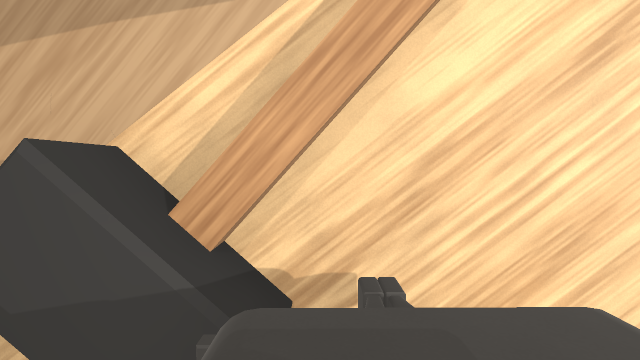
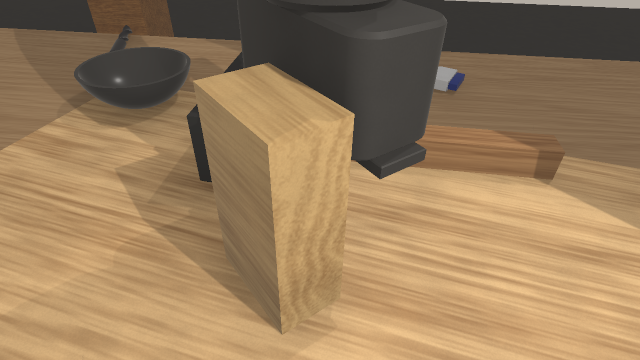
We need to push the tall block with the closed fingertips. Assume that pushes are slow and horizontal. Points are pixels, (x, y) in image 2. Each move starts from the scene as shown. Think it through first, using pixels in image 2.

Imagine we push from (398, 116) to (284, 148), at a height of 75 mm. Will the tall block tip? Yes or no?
Center of mass: (275, 202)
The push is 75 mm up, and the edge of the base is 17 mm past the center of mass.
Tipping takes table friction over about 0.2, and most tables have more.
Answer: Yes

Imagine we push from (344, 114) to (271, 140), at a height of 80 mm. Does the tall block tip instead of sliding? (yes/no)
Center of mass: (275, 202)
The push is 80 mm up, and the edge of the base is 16 mm past the center of mass.
Tipping takes table friction over about 0.2, and most tables have more.
Answer: yes
